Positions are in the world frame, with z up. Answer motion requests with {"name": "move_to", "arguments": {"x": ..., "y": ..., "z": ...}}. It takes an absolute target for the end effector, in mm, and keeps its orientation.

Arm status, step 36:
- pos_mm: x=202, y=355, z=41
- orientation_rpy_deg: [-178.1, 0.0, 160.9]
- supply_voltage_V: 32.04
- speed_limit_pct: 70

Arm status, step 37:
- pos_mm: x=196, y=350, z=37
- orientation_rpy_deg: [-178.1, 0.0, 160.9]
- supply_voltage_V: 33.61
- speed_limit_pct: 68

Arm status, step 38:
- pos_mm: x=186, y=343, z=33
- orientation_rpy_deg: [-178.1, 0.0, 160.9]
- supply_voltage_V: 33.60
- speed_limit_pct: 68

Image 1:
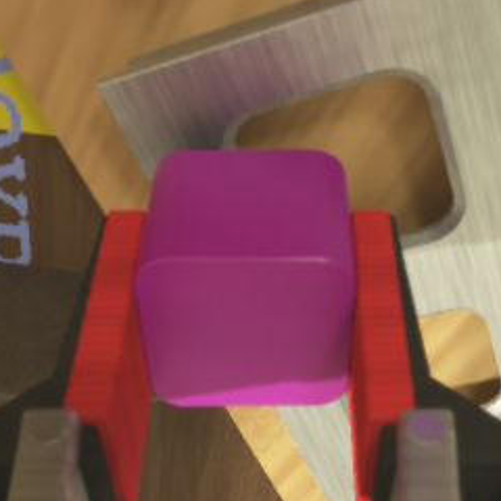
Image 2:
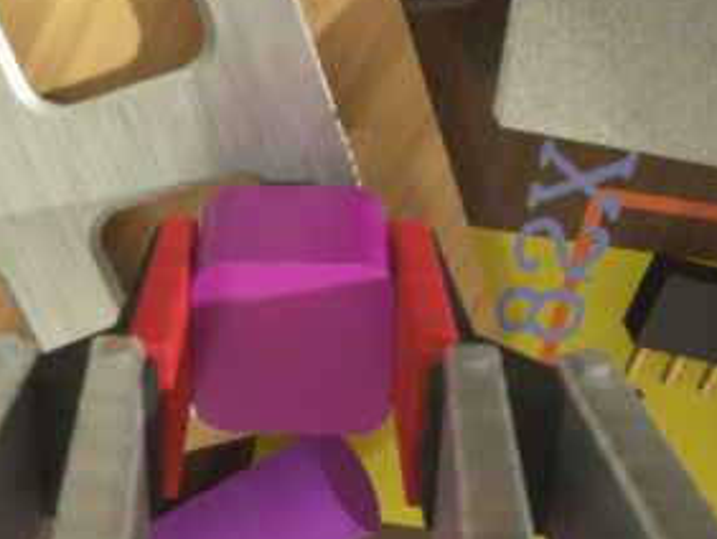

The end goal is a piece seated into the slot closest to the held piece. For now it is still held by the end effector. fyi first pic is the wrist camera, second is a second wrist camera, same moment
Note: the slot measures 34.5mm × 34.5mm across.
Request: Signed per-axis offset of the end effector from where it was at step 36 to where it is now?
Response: x=-16, y=-12, z=-8
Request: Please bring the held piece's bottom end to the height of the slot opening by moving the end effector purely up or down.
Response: {"name": "move_to", "arguments": {"x": 186, "y": 343, "z": 27}}
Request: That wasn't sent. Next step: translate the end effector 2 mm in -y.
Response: {"name": "move_to", "arguments": {"x": 186, "y": 341, "z": 33}}
